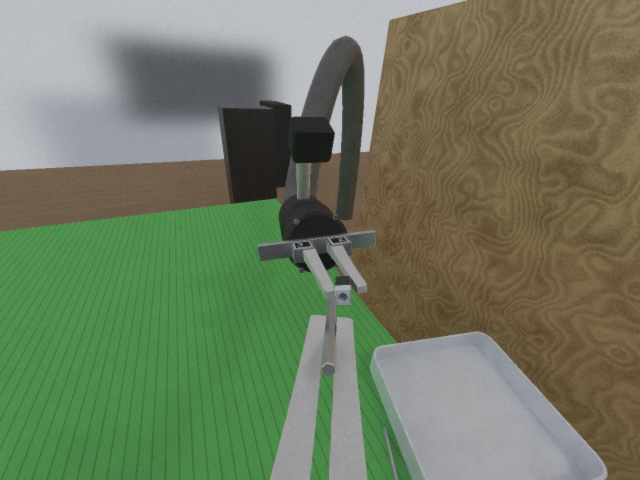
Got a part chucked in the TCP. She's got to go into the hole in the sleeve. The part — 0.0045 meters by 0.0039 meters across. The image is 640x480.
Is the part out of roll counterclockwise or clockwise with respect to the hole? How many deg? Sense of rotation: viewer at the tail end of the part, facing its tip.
Hard to tell from this view: somewhere between 7 degrees clockwise and 23 degrees counterclockwise. A closer look or another angle would help.

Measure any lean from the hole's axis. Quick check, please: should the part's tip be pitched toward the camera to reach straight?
Yes

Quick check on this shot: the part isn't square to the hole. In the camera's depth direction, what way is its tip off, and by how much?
Away from the camera, 4°

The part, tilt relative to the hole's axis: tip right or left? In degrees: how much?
left, 1 degree

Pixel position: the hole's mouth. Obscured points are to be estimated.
(343, 297)

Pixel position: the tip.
(332, 297)

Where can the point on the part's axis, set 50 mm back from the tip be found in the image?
(329, 342)

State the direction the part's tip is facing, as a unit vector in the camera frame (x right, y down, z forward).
[0.06, -0.08, 0.99]

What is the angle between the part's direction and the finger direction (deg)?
26 degrees

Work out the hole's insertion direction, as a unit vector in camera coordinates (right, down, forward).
[0.08, -0.16, 0.98]

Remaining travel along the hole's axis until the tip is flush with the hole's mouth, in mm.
0.3 mm

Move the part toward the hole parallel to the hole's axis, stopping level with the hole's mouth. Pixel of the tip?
(332, 297)
